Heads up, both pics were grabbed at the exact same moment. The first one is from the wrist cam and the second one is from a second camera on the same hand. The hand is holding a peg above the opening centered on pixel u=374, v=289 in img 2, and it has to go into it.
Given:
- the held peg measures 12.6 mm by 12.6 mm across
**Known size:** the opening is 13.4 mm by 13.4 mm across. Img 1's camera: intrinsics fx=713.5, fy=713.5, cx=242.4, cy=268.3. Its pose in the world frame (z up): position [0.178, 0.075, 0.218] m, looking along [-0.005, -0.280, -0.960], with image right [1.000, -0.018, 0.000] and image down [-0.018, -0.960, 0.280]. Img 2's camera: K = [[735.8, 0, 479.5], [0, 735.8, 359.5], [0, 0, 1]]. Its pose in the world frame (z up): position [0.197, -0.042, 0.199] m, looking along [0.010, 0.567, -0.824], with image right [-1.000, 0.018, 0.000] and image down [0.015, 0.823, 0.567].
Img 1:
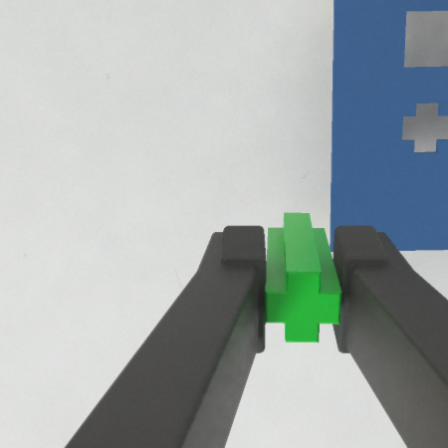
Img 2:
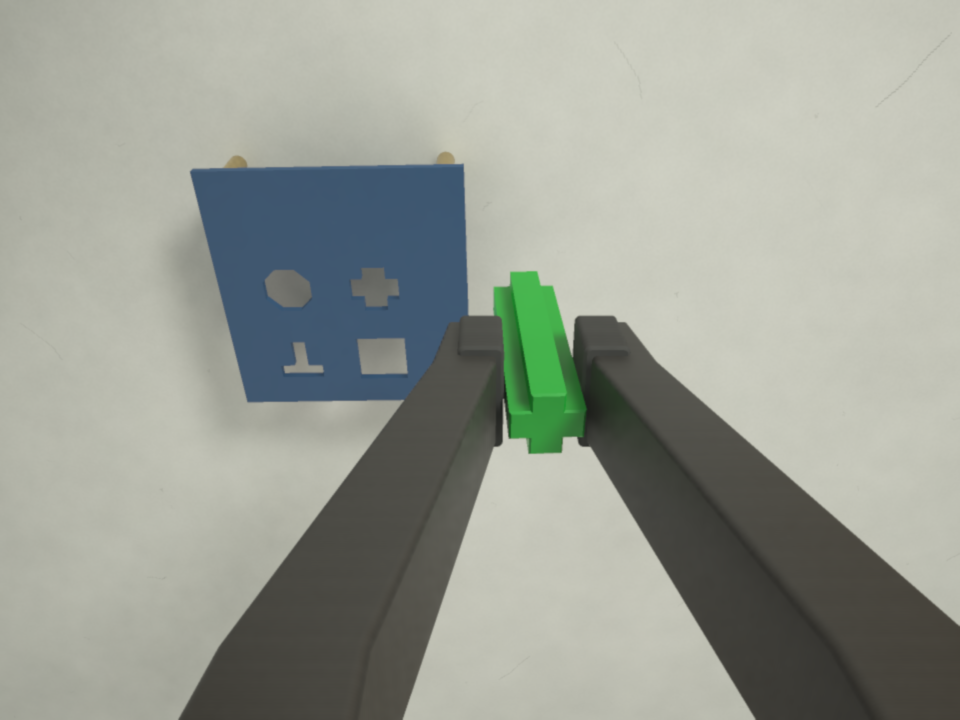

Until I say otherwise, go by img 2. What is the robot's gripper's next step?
Swing the peg's tail end 2.4° to the left, pivoting on its leading end. Shift the peg 3.57 cm to the left and 2.52 cm away from the viewer. Then slide it straight in.

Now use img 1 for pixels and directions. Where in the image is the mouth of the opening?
[427, 128]

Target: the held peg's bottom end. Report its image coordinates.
[295, 239]

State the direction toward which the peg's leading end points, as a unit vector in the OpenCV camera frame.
[0.04, -0.30, 0.95]

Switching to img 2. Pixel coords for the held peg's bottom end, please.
[522, 297]

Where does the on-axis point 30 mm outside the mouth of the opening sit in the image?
[359, 349]

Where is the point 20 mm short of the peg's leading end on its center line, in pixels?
[532, 347]

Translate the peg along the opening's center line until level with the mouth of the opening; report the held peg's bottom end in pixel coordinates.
[515, 218]

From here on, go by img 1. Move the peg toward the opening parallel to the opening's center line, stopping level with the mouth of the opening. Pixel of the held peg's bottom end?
[285, 204]
